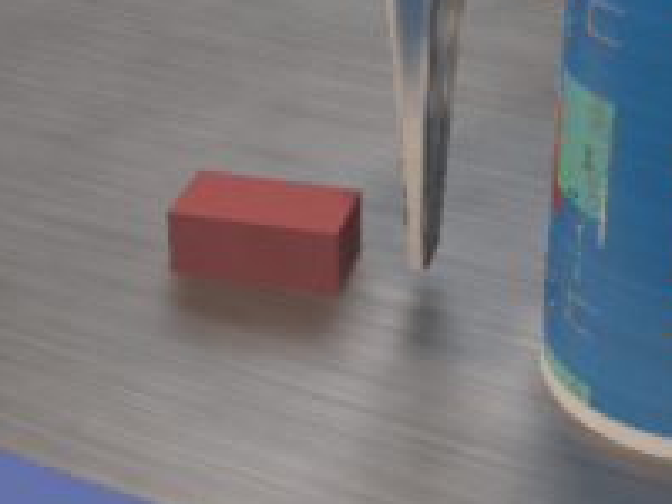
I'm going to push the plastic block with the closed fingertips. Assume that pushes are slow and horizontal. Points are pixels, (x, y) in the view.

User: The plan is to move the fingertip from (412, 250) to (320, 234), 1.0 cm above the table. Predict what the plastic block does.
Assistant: It slides along with almost no turn.
